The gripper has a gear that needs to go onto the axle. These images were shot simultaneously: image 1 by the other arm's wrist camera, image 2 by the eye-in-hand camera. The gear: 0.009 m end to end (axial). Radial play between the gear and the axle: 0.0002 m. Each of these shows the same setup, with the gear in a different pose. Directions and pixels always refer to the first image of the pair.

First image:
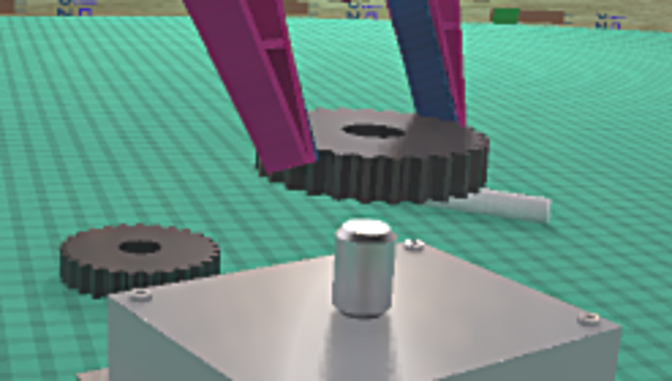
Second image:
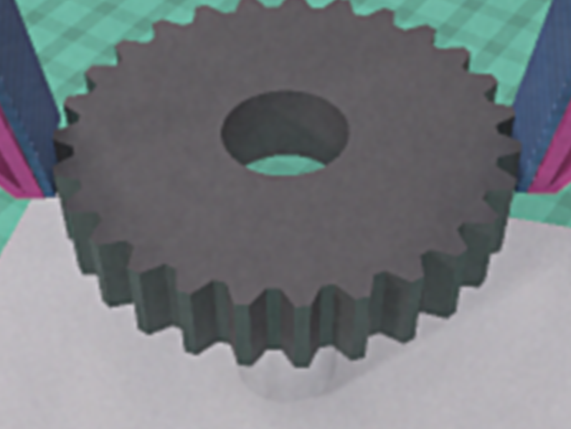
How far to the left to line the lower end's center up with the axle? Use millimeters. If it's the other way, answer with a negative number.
0.1
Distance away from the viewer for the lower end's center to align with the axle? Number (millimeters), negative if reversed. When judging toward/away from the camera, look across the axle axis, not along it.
0.0
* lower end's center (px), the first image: (370, 173)
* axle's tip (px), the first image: (366, 226)

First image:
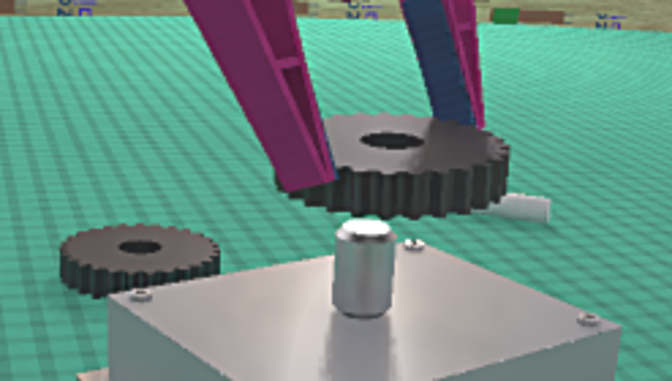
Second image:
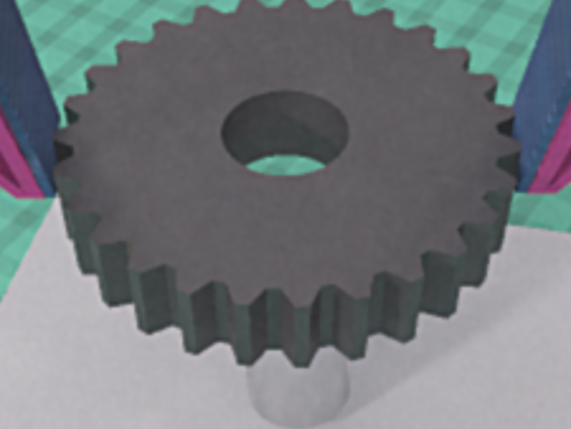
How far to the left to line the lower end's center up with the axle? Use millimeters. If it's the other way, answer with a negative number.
4.3
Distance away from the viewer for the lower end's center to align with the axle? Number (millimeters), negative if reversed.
2.9
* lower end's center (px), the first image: (390, 182)
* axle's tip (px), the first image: (366, 226)
